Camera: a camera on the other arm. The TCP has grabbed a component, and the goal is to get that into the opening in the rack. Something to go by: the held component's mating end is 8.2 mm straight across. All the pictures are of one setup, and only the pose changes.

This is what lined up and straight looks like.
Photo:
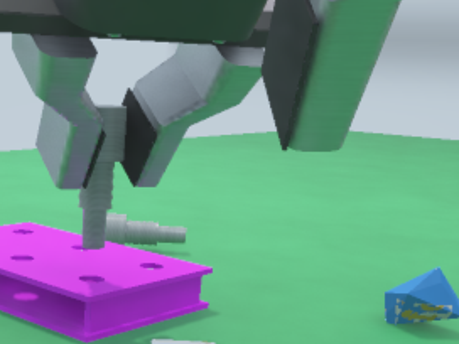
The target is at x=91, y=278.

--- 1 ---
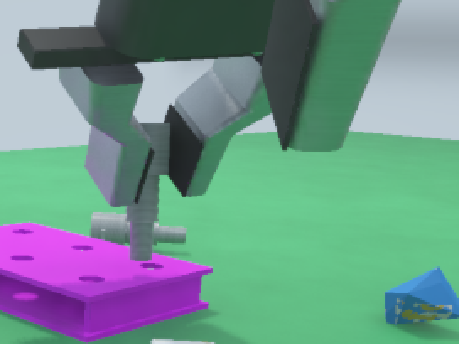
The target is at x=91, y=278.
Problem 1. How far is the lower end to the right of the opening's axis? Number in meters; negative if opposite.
0.0170
